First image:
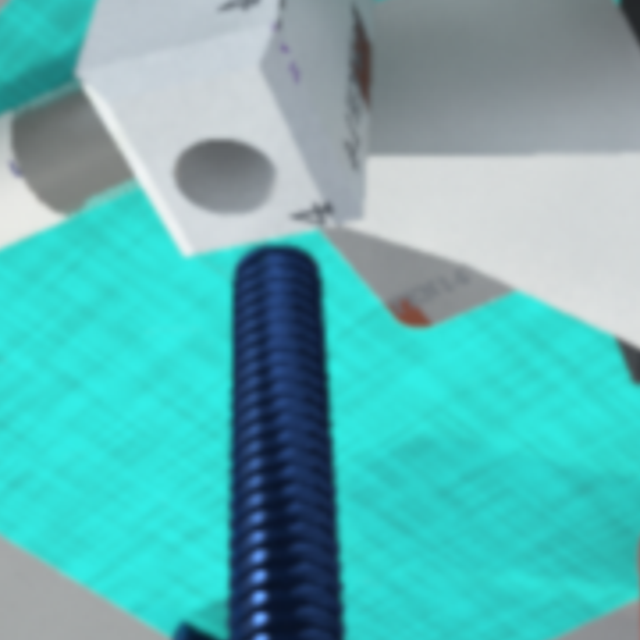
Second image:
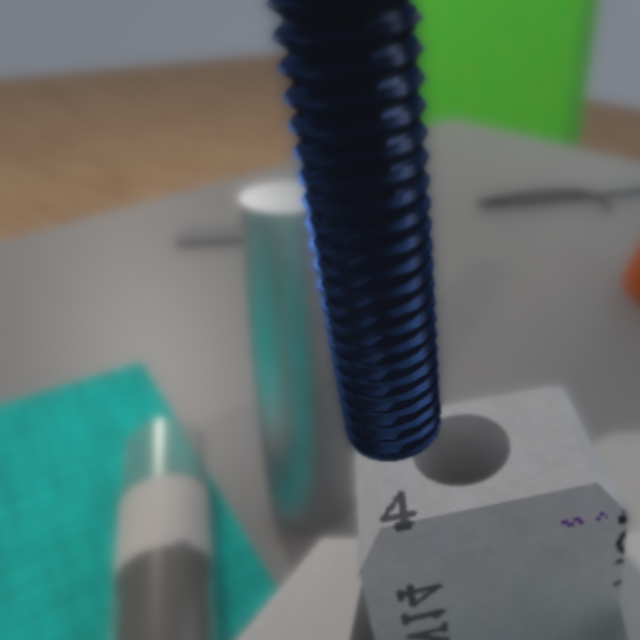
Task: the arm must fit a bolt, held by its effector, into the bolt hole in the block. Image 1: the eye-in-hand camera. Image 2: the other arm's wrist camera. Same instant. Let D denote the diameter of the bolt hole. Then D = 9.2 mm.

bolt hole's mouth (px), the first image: (225,177)
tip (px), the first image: (277,274)
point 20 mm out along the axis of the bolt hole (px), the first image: (197,358)
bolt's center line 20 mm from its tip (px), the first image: (282,461)
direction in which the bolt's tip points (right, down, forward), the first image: [-0.04, -0.65, 0.76]
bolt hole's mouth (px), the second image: (461,447)
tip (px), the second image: (394,425)
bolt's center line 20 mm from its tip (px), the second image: (369,209)
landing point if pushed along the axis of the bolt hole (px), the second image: (403,486)
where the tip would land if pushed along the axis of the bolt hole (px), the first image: (283,215)
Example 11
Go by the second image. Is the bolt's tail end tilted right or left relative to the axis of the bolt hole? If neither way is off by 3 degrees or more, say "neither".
neither
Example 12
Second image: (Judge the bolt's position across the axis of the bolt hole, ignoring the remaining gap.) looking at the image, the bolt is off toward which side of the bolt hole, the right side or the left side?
the left side
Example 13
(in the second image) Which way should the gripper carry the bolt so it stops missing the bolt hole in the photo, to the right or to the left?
It should carry it to the right.
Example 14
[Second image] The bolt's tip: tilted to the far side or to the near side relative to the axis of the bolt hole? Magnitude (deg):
6.6 degrees to the far side
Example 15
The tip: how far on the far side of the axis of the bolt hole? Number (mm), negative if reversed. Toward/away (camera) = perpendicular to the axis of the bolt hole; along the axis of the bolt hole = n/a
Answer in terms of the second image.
-4
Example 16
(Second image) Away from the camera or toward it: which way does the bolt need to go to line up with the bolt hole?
away
